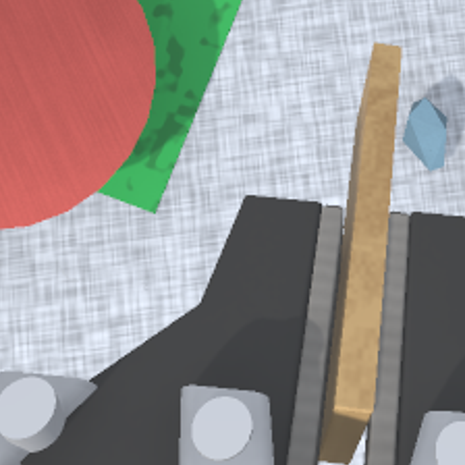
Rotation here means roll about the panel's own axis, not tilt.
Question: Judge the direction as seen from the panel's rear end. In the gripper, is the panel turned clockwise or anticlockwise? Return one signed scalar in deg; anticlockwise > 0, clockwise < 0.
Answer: -4.9
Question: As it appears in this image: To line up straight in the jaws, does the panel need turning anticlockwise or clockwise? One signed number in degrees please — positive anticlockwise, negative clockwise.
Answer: 4.9
